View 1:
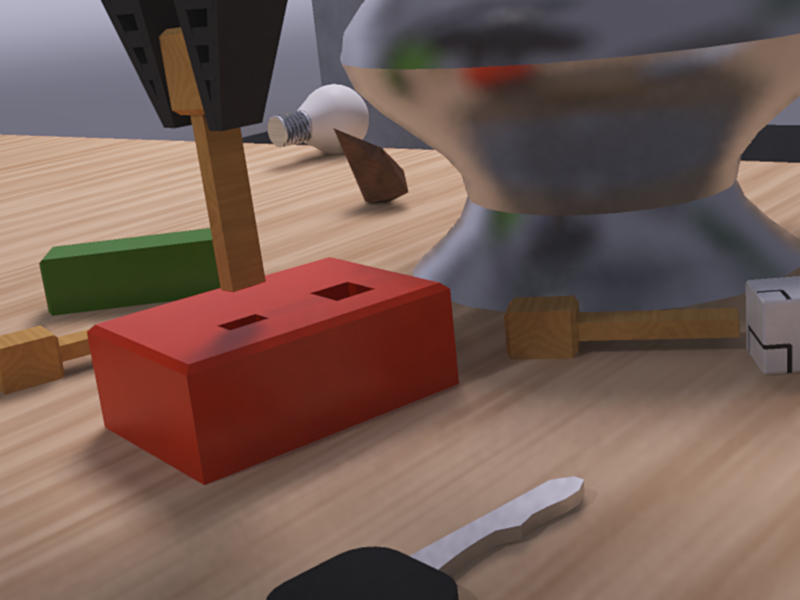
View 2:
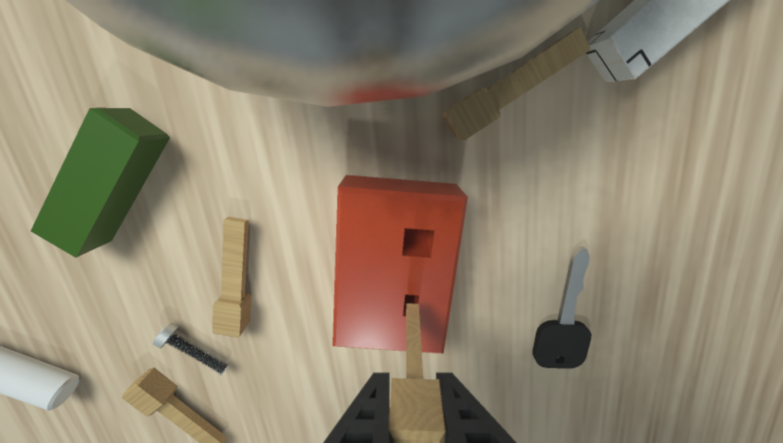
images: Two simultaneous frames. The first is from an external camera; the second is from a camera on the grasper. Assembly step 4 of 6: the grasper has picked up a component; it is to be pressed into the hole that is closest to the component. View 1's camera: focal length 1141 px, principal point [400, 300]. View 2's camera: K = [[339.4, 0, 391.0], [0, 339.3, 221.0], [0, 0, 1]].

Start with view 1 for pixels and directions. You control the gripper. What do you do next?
Swing the component's tail end 2° nearer to the camera, pivoting on its tip. Roll it 5° clockwise, as seen from its tail end. Move the component 1.1 mm to the left and 0.6 mm nearer to the camera. Then slide it straight in.
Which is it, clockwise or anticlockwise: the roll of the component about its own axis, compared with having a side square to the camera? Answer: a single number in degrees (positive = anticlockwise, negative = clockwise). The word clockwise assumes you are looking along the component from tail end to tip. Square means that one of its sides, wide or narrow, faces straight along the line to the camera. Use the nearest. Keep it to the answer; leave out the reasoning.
33
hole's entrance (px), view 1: [243, 322]
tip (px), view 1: [243, 286]
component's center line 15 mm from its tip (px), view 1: [229, 203]
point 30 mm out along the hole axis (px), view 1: [218, 155]
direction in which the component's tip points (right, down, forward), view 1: [0.13, 0.96, 0.25]
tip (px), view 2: [412, 313]
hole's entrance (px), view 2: [410, 305]
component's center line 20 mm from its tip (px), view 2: [413, 358]
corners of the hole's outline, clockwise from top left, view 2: [404, 294], [419, 295], [416, 317], [402, 316]
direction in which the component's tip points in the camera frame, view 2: [0.04, -0.31, 0.95]
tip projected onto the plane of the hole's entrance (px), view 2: [411, 302]
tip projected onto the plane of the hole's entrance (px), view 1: [248, 320]
